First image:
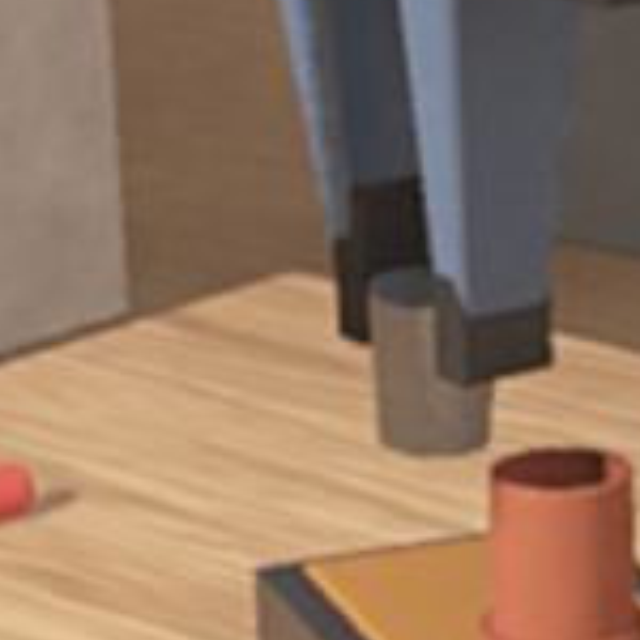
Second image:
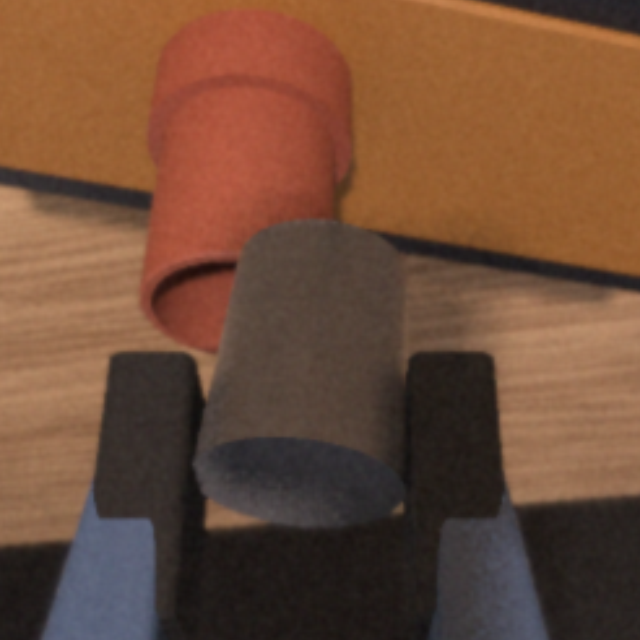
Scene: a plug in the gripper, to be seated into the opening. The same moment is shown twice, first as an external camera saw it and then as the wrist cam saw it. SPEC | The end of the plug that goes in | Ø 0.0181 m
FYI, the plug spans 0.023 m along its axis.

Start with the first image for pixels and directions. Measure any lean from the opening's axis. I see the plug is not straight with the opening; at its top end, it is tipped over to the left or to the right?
It is tipped to the right.

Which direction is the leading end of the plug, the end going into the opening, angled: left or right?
left

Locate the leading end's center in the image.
(433,437)

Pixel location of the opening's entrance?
(560,468)

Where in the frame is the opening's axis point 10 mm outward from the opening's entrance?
(559,405)

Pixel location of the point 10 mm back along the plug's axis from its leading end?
(434,374)

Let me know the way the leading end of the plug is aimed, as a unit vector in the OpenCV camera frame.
[-0.05, 0.92, 0.40]

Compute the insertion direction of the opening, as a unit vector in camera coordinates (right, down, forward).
[-0.01, 0.93, 0.36]

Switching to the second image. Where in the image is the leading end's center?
(322,271)

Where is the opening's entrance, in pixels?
(233,310)

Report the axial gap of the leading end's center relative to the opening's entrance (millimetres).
5.2

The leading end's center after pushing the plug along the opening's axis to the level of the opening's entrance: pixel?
(324,230)

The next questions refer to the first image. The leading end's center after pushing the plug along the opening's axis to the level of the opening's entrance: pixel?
(435,471)

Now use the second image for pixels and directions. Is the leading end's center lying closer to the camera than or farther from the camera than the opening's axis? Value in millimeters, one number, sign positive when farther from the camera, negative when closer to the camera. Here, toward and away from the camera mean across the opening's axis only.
-16.2

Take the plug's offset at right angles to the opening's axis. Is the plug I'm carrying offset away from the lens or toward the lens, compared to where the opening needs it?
It's offset toward the lens.
